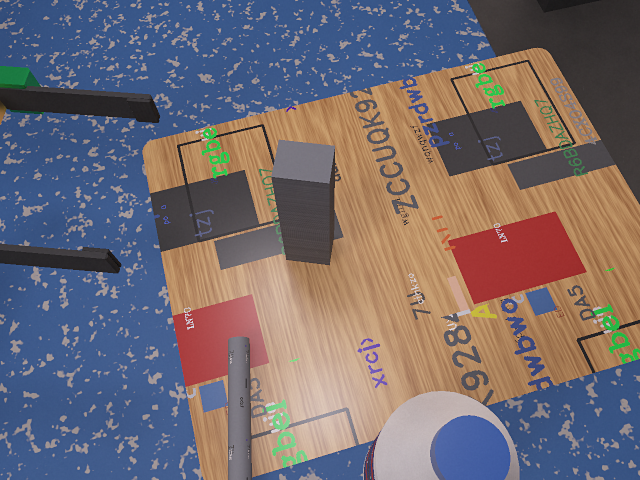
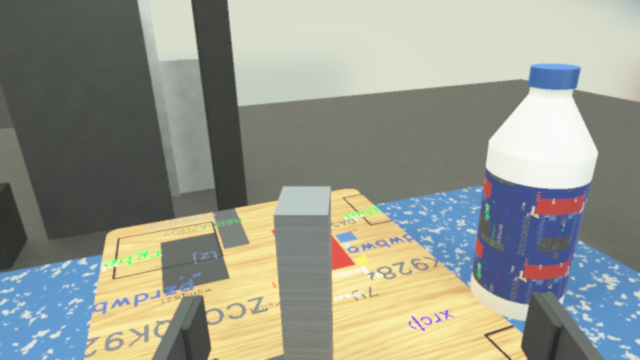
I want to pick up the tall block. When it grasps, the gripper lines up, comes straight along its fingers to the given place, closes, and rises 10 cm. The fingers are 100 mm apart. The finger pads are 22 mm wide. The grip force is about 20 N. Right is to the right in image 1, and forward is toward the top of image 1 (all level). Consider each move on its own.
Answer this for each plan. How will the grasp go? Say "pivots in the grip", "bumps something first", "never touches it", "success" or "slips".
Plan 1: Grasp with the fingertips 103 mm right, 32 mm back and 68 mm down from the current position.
bumps something first
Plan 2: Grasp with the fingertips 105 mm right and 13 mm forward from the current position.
success
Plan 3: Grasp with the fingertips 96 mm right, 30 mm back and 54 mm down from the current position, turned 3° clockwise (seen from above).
bumps something first
